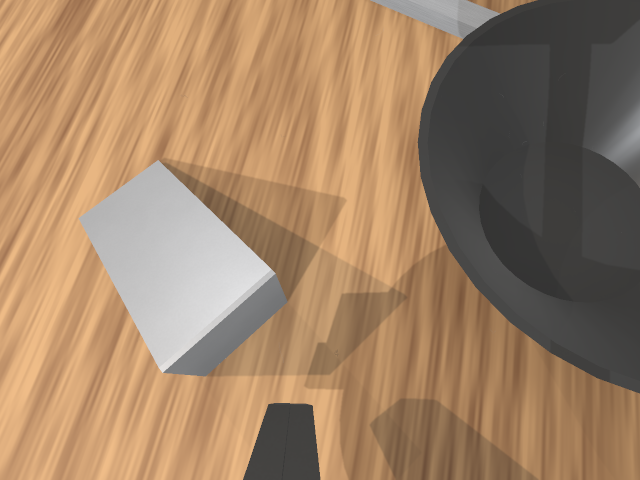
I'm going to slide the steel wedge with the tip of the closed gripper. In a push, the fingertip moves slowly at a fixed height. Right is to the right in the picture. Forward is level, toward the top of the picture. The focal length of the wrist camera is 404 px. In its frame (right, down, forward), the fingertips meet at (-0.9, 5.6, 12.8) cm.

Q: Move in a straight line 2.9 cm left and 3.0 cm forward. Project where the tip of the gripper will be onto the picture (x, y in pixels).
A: (210, 320)

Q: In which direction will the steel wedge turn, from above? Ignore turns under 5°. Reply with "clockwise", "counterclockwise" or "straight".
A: straight
